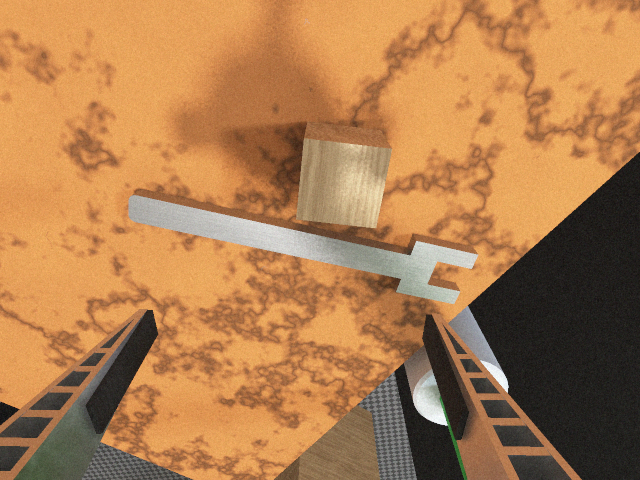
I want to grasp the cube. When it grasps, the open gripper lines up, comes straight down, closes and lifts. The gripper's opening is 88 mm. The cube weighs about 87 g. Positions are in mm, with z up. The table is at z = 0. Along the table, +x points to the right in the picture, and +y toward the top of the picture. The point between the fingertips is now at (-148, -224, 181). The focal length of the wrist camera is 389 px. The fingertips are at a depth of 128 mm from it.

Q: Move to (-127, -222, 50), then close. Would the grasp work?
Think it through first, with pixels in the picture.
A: Open fingertips: (270, 183) and (411, 185)
Their height above the table: 50 mm
Way in: clear.
The fingers overlap it by 3 mm from their tips.
Width at the pads: 53 mm
Once gripped, the pads press on it about 5° from head-on.
Weight: about 87 g
Center of mass: (340, 172), 0 mm horizontally from the middle of where it's gripped
The pads can hold that.
Answer: Yes

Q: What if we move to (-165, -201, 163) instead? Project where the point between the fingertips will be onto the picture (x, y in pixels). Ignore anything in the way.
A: (243, 236)

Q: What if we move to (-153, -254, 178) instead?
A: (280, 381)
